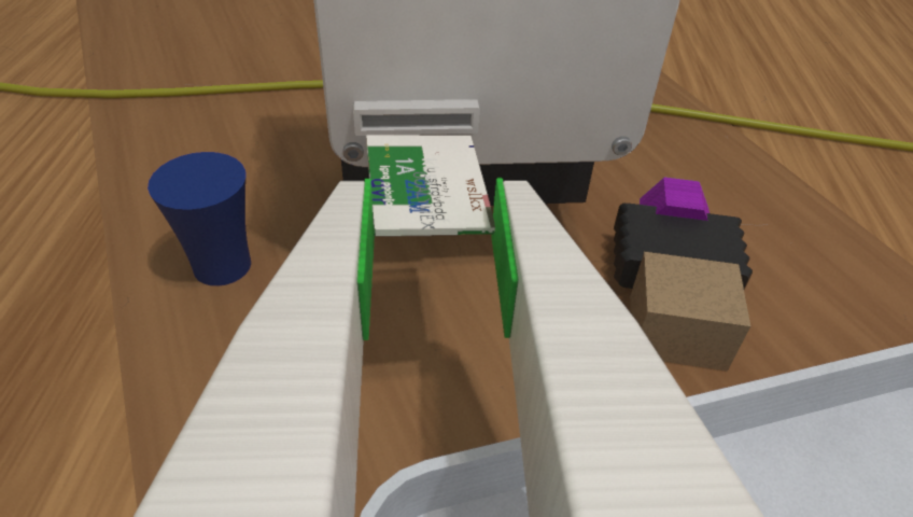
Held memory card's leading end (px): (419, 138)
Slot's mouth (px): (417, 121)
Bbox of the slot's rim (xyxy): [361, 114, 471, 128]
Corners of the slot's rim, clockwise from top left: (361, 116), (471, 114), (470, 126), (362, 128)
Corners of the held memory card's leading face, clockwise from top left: (366, 134), (470, 135), (469, 142), (366, 142)
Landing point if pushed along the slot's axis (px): (418, 130)
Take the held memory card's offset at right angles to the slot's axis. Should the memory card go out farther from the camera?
No
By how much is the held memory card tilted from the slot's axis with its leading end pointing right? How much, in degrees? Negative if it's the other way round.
-3
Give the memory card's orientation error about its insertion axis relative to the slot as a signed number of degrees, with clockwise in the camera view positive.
4°
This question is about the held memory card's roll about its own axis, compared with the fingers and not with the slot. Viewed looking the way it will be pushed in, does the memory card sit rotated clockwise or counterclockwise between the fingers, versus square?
clockwise
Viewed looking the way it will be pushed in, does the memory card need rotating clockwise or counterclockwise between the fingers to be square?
counterclockwise
